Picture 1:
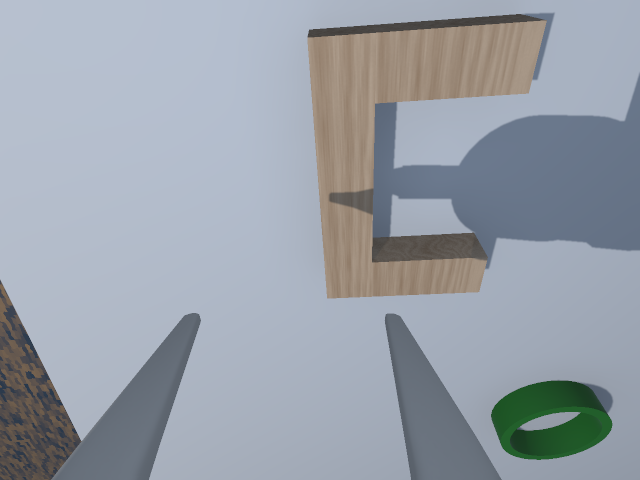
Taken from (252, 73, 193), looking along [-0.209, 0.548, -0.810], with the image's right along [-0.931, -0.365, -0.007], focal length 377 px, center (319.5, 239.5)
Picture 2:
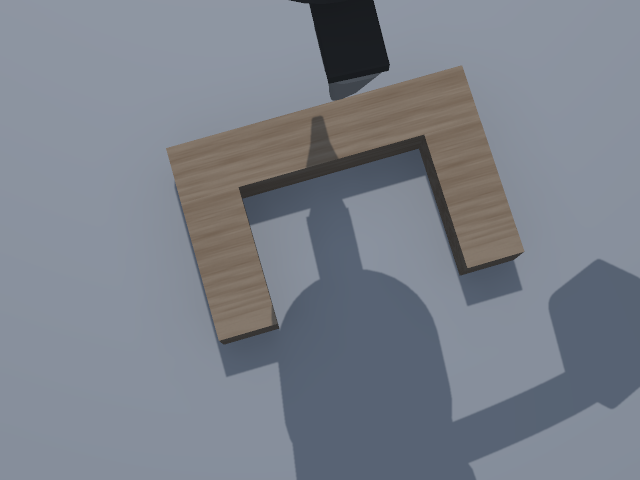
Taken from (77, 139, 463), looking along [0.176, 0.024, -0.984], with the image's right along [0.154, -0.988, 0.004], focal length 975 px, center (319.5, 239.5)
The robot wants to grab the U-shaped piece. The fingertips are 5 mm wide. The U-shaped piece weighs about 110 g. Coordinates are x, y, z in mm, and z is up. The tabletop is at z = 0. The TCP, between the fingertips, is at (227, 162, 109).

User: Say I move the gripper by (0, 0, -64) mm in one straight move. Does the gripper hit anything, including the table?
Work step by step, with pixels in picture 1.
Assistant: Path of the gripper's tip: (292, 317) to (301, 213)
Height above the table: 109 mm to 45 mm
Nothing is in the way.
Answer: No

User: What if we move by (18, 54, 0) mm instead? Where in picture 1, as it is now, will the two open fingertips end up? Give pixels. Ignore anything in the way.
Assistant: (128, 393) and (280, 394)

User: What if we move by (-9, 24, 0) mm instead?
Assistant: (213, 367) and (377, 367)

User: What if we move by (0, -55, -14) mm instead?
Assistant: (251, 151) and (470, 150)

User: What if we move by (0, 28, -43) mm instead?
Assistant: (213, 287) and (344, 287)

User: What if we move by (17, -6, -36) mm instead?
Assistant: (184, 226) and (340, 226)

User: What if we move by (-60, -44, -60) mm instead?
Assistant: (399, 180) and (542, 179)

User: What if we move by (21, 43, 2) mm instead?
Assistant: (121, 381) and (283, 382)

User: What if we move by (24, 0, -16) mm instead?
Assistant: (142, 264) and (316, 264)
